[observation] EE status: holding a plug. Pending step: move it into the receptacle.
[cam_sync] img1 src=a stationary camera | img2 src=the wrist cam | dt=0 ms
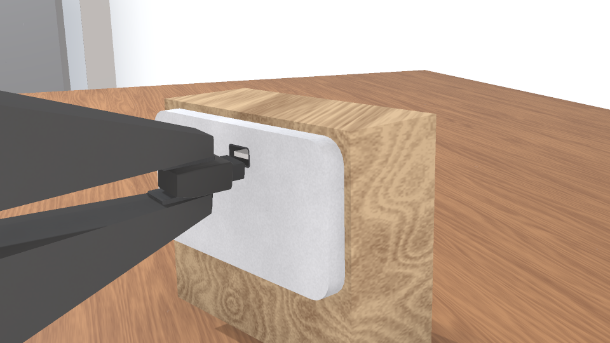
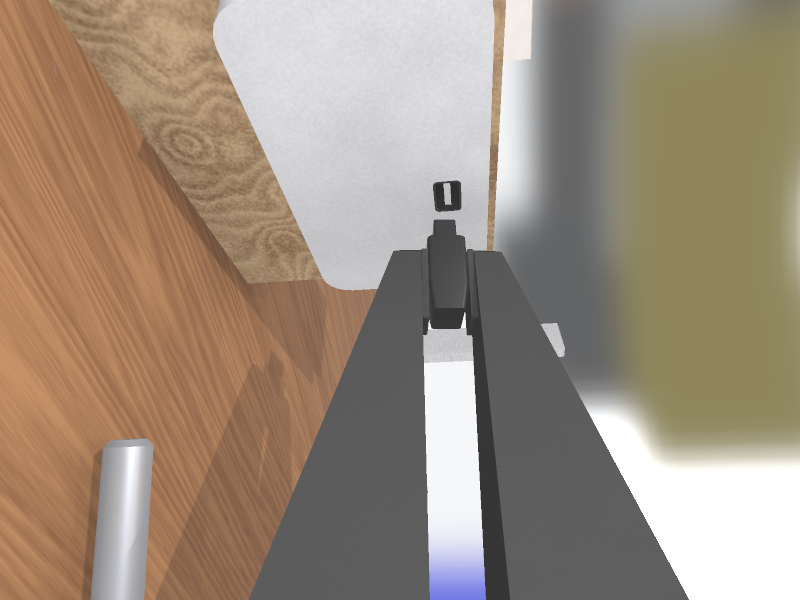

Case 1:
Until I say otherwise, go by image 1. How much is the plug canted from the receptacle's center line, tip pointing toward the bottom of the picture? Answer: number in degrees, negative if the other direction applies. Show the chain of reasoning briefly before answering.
Tip at (235, 166)
20 mm back along its center line: (185, 177)
If it were straight, that would be at (185, 177)
The difference has a component of 0.2 px toward the top of the picture
At about 3.13 px/mm, that's 0.2 / 3.13 = 0.1 mm
Its back end leans asin(0.1 / 20) = 0° that way
Answer: 0

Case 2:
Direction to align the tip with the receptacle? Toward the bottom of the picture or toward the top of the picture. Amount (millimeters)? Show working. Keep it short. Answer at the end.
Tip at (235, 166), receptacle at (239, 155)
Gap along the axis ≈ 6.4 mm
Pushed straight in, it lands at (250, 163)
Its miss has a component of 9.9 px toward the bottom of the picture
Scale that way ≈ 2.89 px/mm
Offset = 9.9 / 2.89 = 3.4 mm
Answer: 3.4 mm up

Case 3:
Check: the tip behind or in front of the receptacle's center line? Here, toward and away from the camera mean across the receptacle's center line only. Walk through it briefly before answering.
Image 1: tip at (235, 166), receptacle at (239, 155)
Image 2: tip at (443, 230), receptacle at (447, 196)
Let g be the gap along the axis, d the offset away from image 1's camera, and s the offset downward in image 1
s ≈ 3.4 mm
In image 1 it looks 1.9 mm out along the axis: 0.81 g + 0.58 d = 1.9
In image 2 it looks 8.9 mm out along the axis: 0.76 g - 0.63 d + 0.19 s = 8.9
Solving: g = 6.3 mm, d = -5.5 mm
Answer: in front

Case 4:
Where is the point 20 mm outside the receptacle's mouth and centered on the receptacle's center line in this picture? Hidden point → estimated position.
(190, 165)

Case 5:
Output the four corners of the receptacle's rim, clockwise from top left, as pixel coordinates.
(229, 145), (248, 149), (248, 166), (230, 161)

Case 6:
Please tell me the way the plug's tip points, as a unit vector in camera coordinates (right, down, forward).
[0.74, -0.18, 0.65]

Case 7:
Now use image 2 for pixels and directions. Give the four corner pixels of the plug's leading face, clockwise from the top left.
(433, 218), (455, 218), (451, 242), (431, 242)

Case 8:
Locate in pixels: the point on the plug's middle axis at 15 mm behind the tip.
(445, 278)

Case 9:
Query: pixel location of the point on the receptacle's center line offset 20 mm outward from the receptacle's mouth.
(451, 259)

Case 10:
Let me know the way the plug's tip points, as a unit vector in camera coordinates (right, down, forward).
[0.00, -0.87, 0.50]

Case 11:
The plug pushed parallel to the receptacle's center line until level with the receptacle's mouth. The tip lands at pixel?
(442, 212)
